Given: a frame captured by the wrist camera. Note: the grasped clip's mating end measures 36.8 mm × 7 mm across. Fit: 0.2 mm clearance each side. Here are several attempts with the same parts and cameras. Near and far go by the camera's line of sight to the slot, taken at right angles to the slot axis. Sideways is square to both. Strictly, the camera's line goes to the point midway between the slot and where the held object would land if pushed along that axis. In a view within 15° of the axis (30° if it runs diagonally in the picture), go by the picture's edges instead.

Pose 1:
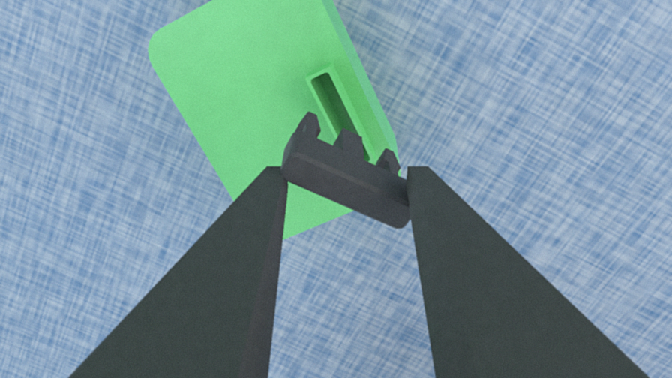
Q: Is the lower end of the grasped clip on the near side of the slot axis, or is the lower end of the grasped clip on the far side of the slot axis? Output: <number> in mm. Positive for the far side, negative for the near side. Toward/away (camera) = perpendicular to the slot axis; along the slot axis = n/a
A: 0.8
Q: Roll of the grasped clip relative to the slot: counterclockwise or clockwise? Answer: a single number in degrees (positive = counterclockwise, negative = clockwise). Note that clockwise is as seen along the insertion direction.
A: 36.1
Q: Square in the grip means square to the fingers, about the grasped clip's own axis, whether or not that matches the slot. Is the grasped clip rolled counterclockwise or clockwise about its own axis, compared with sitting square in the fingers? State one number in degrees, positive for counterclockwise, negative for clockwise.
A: -27.7
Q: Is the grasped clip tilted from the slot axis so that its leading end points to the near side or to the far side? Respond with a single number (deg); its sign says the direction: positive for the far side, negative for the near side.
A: -8.6
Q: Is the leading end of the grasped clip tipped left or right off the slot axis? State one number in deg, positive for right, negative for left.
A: -4.7
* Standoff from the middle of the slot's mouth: 18.4 mm

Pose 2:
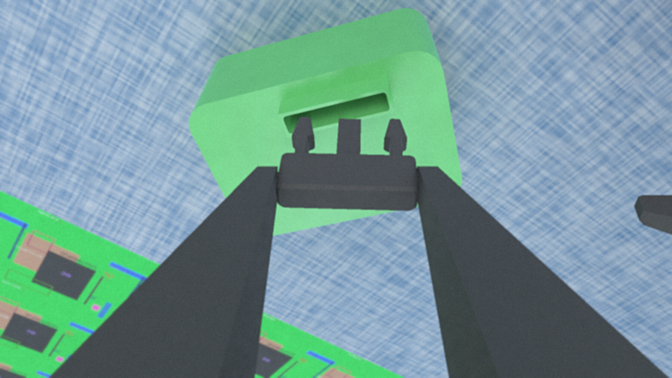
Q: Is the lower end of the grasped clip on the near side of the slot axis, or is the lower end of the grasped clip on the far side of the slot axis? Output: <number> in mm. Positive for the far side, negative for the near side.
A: -1.7
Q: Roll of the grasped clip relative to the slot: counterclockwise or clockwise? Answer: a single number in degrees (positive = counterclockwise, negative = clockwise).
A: -15.5
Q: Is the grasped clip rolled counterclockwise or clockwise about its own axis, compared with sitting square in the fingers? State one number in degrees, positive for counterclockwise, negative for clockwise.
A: 0.7
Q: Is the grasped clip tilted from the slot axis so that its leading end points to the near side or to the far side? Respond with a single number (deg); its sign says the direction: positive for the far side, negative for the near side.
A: -7.2
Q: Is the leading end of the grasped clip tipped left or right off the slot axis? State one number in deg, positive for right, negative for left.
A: 1.4
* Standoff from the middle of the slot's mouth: 11.0 mm

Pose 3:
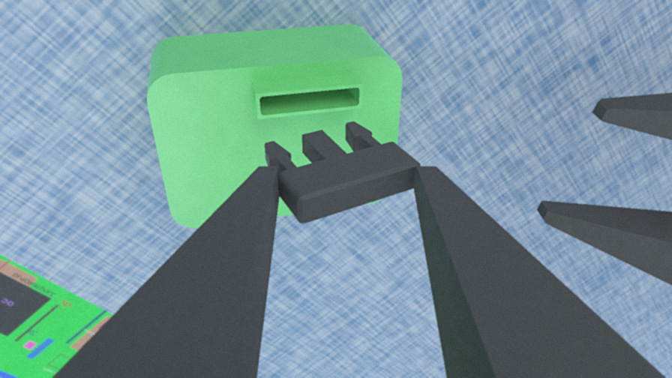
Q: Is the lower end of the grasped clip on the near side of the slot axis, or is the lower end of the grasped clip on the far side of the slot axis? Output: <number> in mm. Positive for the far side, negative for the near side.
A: 1.0
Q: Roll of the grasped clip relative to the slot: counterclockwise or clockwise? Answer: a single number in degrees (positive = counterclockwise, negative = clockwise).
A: 0.0
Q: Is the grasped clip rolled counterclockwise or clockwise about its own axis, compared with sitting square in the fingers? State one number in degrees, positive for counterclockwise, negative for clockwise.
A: -0.9
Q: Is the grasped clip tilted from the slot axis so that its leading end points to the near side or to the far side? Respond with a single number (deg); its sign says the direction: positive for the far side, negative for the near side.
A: -6.8
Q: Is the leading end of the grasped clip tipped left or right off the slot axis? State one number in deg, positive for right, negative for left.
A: -12.8
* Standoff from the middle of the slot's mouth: 24.1 mm

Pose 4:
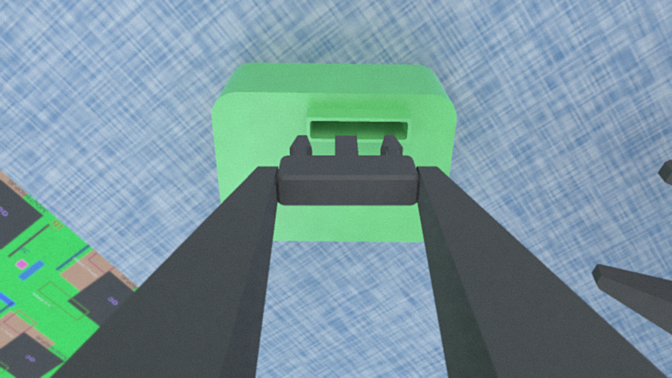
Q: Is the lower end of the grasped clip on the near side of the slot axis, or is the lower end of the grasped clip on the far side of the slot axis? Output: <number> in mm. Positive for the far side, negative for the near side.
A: -4.5
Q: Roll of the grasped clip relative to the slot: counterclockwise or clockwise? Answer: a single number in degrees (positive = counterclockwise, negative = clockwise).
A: 0.8
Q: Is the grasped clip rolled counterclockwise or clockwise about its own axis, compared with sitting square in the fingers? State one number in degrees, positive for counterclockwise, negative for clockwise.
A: 0.0
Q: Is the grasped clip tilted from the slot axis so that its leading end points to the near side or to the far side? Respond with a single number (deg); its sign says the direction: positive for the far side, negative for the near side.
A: 0.0
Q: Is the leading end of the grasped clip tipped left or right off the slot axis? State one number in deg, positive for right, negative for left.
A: 0.0
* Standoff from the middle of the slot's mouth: 22.4 mm
